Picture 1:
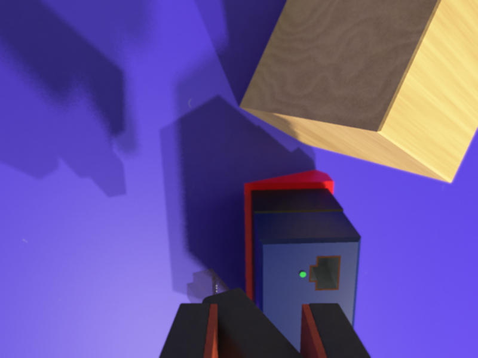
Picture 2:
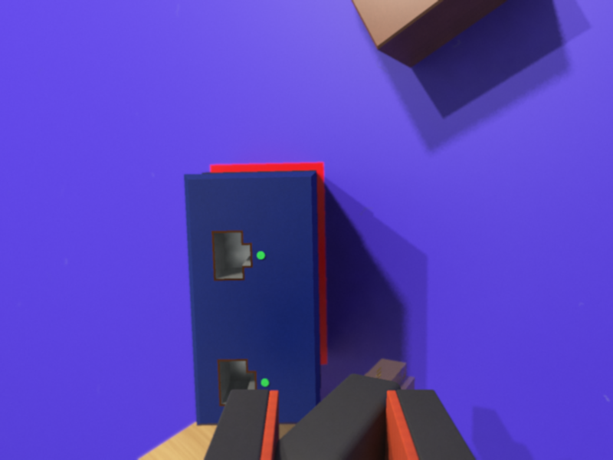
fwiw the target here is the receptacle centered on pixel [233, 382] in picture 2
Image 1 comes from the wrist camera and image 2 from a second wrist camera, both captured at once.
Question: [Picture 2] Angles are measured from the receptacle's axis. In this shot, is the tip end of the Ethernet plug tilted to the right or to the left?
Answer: It's tilted to the right.
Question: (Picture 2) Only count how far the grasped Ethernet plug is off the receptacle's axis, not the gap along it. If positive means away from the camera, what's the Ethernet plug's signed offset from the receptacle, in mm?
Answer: -1.8 mm
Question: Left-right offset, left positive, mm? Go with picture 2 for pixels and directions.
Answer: -42.0 mm
